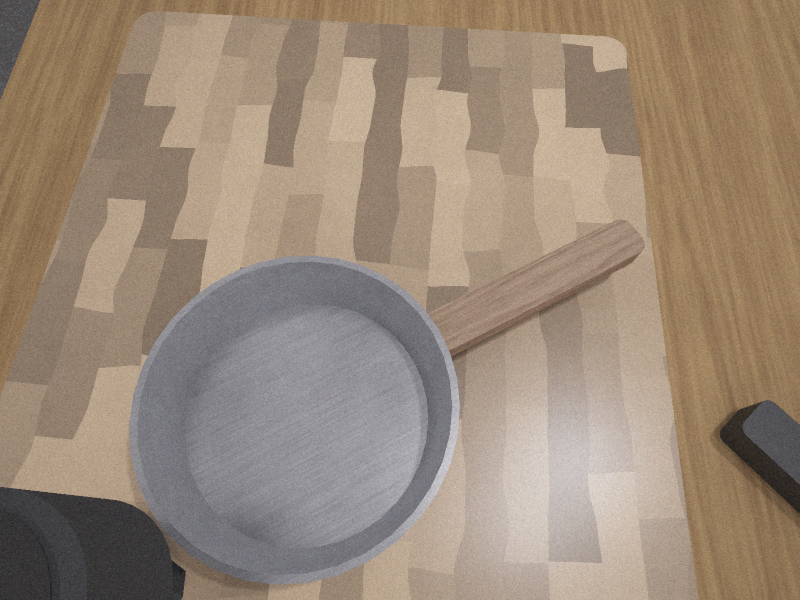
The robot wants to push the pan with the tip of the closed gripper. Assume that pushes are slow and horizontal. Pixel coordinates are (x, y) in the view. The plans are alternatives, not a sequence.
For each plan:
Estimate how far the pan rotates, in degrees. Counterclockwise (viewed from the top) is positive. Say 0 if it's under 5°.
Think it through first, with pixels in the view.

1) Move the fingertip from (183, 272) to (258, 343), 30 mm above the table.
Center of mass: (322, 403)
Looking along the push, its line passes 1 mm right of the center of mass.
That leaves almost no lever to turn it.
Answer: 0

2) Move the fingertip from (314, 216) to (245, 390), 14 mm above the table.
Center of mass: (322, 403)
Looking along the push, its line passes 40 mm right of the center of mass.
Pushing on the right turns it counterclockwise.
Answer: 33
